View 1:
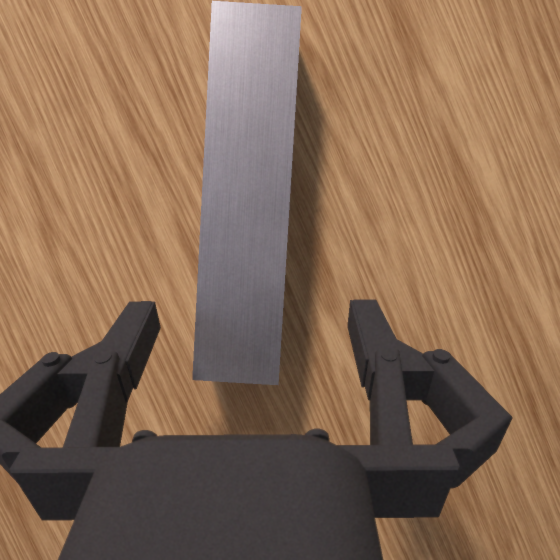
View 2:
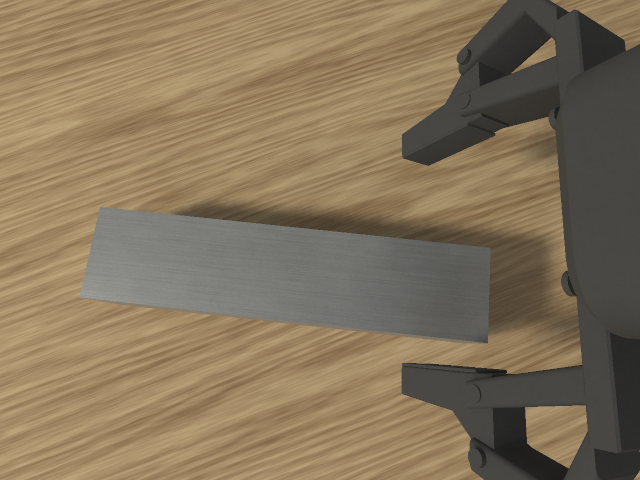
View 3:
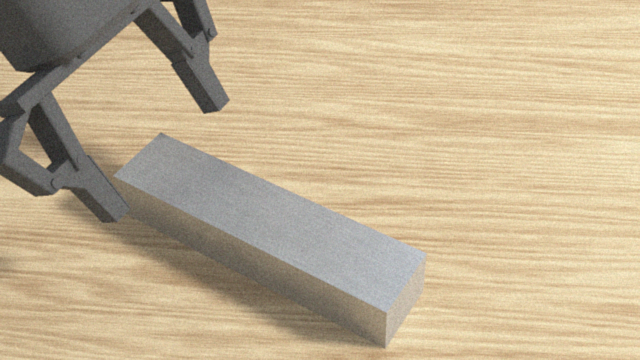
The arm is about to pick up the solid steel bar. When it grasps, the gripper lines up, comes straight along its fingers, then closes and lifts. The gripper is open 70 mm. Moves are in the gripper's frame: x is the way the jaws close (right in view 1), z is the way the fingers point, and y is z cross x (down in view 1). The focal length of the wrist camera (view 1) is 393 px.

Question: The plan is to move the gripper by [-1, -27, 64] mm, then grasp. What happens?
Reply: It's held firmly, and lifts cleanly.

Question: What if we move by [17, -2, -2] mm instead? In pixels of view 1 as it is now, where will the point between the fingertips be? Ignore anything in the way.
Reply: [299, 312]

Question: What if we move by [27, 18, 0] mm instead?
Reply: [325, 349]

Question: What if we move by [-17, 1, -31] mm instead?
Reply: [190, 380]

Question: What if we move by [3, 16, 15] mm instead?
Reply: [264, 322]

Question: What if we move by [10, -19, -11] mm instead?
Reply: [280, 285]
